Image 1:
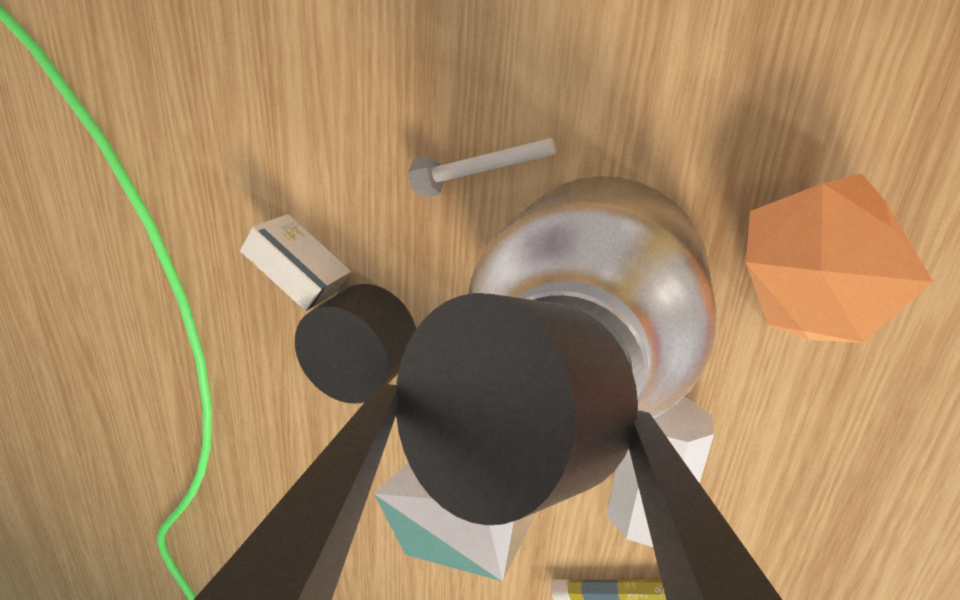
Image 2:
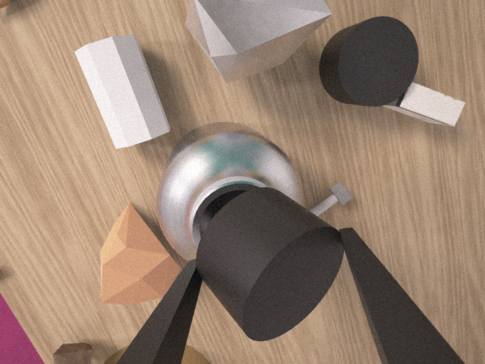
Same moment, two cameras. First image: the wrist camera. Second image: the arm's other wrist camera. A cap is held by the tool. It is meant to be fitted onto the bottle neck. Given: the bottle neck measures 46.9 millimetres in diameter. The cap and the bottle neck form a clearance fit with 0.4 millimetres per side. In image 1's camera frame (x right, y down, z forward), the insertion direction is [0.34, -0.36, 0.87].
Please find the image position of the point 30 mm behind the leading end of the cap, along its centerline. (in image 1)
[478, 405]
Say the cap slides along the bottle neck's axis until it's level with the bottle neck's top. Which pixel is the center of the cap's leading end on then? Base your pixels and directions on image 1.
[558, 368]
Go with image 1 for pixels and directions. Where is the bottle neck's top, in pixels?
[564, 366]
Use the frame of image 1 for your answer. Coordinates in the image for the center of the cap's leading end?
[546, 396]
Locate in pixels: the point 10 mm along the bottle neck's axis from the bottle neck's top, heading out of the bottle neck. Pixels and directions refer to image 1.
[558, 383]
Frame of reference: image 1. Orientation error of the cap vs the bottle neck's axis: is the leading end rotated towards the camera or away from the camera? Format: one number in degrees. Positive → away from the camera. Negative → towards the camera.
17
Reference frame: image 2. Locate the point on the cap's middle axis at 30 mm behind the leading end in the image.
[294, 282]
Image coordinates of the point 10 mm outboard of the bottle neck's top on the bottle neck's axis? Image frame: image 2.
[242, 236]
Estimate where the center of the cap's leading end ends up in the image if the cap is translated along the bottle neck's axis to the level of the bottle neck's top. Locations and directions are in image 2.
[241, 224]
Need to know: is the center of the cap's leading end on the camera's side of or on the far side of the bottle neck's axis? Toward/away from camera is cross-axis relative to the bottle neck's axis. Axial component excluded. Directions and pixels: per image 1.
Far side
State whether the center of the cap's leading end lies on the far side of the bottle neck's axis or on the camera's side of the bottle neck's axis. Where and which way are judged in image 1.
Far side
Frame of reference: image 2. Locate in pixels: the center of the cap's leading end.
[247, 239]
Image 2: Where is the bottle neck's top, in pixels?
[239, 227]
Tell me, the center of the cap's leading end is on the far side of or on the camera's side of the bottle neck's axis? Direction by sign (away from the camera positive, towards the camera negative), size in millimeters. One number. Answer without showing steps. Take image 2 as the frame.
-1.2
